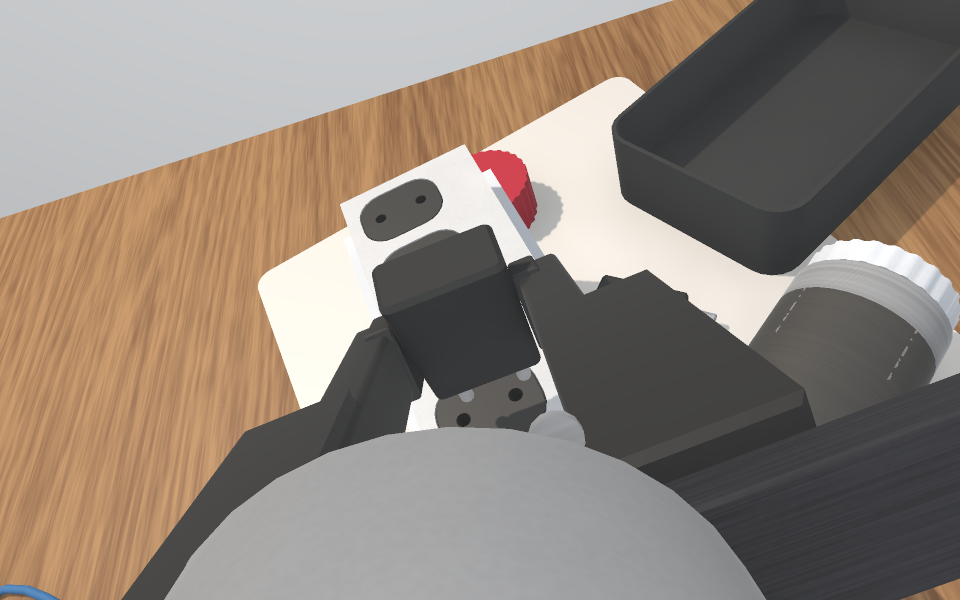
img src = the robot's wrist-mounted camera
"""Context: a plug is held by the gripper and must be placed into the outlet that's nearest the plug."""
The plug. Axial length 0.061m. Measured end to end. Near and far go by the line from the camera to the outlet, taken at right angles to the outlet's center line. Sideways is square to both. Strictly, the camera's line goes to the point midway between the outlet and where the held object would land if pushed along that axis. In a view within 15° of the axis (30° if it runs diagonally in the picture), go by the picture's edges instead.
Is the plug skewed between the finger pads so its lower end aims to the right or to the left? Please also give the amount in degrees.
left, 2 degrees
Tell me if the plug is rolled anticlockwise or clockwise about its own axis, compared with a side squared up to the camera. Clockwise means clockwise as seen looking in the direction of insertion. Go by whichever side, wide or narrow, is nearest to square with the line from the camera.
clockwise
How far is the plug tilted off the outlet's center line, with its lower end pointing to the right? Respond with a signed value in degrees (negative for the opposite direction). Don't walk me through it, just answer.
0
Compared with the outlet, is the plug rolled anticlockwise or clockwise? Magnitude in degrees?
clockwise, 6 degrees
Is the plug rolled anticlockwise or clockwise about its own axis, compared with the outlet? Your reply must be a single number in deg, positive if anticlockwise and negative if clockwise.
-6
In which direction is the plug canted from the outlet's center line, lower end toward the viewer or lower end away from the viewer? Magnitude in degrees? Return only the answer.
0 degrees
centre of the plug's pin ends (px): (496, 386)
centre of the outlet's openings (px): (489, 407)
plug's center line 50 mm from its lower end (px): (448, 292)
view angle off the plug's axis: 32 degrees
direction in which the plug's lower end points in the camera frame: [0.27, 0.58, 0.77]
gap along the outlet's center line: 12.7 mm
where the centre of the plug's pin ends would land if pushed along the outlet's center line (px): (505, 404)
